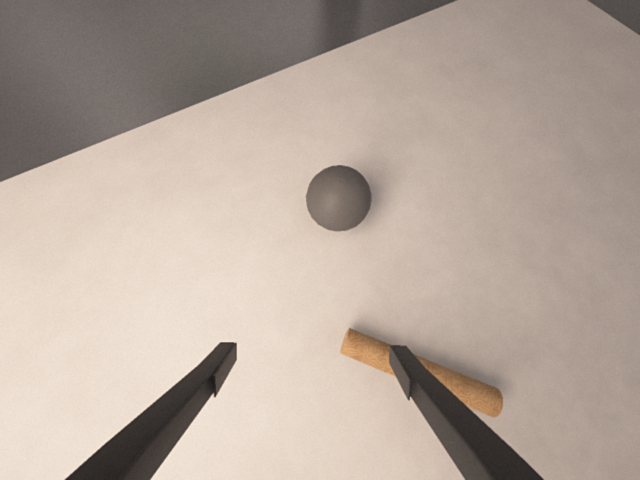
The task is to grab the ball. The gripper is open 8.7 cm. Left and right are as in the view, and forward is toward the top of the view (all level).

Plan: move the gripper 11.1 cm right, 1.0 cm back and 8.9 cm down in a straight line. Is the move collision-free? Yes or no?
Yes
